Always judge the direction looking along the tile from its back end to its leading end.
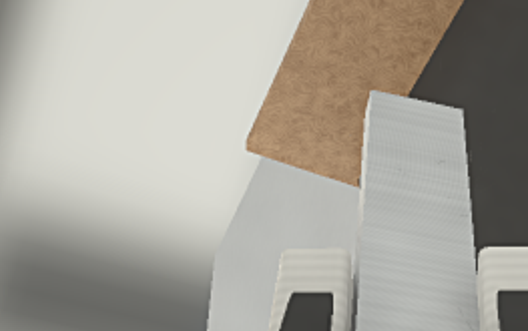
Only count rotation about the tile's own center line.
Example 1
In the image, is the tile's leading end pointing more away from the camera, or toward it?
away
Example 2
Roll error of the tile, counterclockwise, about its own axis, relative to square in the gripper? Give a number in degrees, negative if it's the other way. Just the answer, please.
-15
